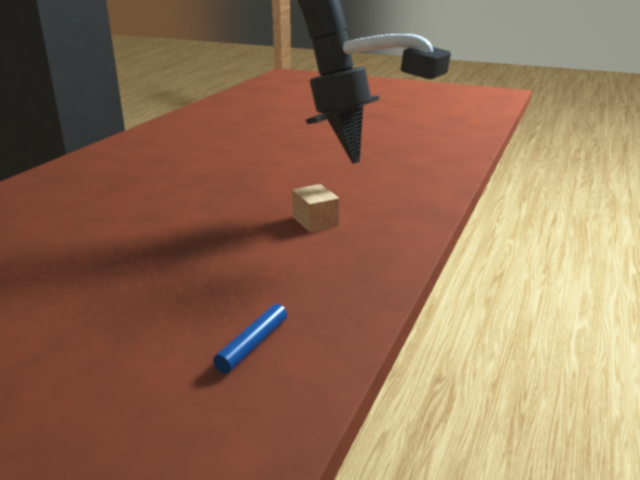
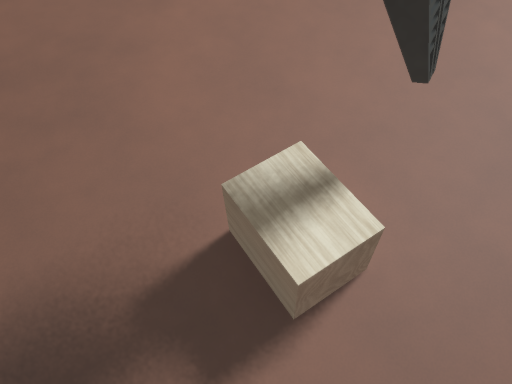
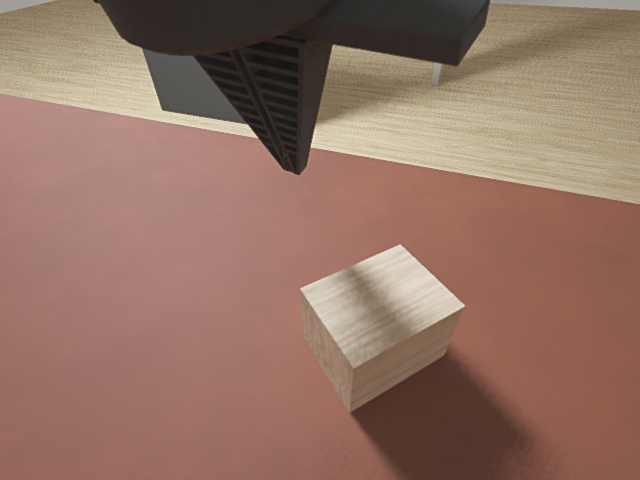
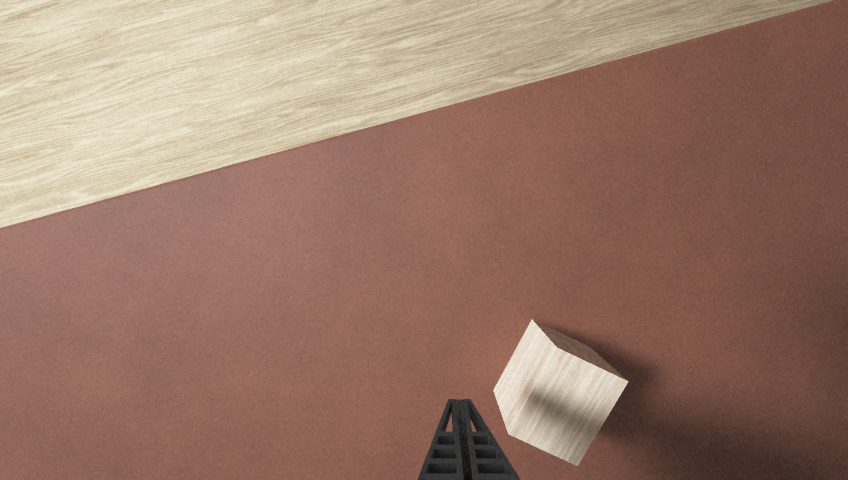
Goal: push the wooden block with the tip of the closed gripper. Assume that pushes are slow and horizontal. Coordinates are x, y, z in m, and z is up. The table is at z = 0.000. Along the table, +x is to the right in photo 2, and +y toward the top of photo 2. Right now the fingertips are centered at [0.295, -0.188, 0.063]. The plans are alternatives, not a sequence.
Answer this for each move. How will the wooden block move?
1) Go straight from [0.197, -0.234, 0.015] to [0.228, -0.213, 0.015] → It slides, and turns clockwise by about 20° (seen from above).
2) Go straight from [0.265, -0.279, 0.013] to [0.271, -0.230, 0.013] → It slides, and turns counterclockwise by about 25° (seen from above).
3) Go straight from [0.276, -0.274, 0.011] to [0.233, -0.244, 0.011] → It slides, and turns clockwise by about 45° (seen from above).
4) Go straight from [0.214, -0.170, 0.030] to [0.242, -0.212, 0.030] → It slides along with almost no turn.
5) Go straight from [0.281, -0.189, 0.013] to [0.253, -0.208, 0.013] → It slides, and turns counterclockwise by about 35° (seen from above).
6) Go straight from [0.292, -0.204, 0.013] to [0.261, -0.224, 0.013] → It slides, and turns clockwise by about 5° (seen from above).
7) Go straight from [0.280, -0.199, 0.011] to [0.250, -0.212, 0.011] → It slides, and turns counterclockwise by about 45° (seen from above).
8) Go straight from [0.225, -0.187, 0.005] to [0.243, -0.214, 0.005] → It slides along with almost no turn.
